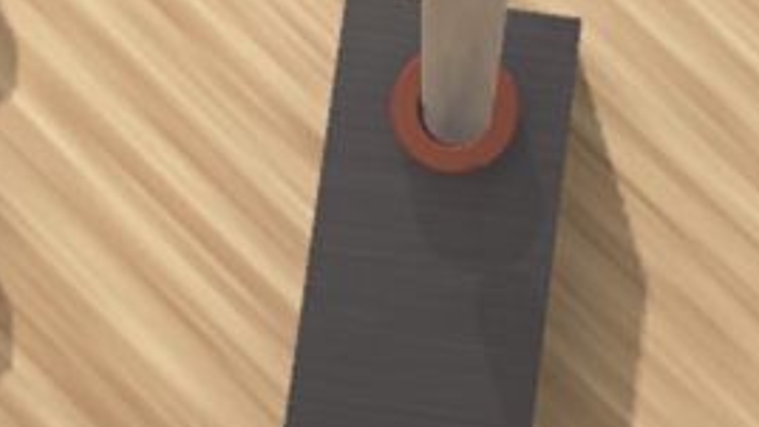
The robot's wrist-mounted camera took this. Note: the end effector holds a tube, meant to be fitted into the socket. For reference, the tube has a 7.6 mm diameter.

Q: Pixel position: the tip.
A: [457, 110]
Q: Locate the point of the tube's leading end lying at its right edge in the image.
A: [492, 110]
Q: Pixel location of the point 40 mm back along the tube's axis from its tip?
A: [463, 12]
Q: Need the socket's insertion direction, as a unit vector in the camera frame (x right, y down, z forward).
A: [0.01, 0.17, 0.98]
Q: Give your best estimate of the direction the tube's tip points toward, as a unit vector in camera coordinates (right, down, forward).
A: [-0.01, 0.38, 0.92]
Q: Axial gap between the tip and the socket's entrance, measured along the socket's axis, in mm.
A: Hard to tell when looking along the axis: roughly 0 to 13 mm. A look from the side would help.
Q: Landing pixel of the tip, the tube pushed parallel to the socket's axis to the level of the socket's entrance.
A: [457, 110]
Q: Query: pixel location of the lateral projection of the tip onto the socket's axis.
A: [455, 109]
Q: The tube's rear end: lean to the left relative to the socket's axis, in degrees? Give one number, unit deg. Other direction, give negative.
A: -1
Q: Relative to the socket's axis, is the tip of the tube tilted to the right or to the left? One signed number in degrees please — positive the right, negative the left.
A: -1
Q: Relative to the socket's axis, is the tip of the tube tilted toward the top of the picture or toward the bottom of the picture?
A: Down
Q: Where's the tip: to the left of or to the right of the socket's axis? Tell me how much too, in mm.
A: Right, 0.2 mm
